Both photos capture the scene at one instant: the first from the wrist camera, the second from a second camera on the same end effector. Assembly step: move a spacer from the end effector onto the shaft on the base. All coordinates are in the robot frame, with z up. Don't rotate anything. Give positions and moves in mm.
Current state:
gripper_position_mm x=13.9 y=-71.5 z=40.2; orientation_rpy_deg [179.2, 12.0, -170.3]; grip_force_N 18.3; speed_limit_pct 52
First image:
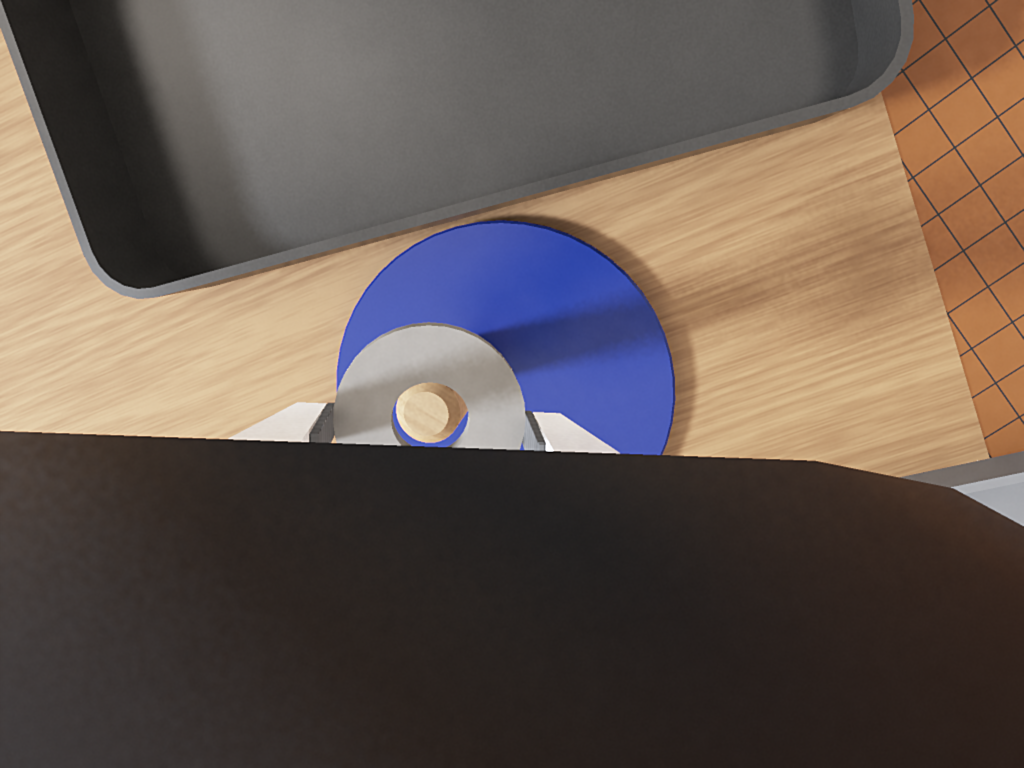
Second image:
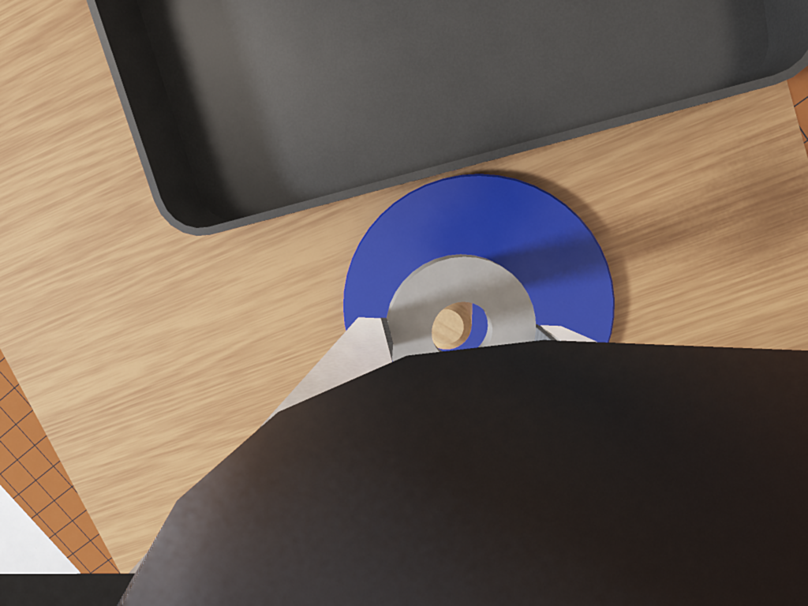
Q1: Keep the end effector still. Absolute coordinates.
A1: x=13.9 y=-71.5 z=40.2
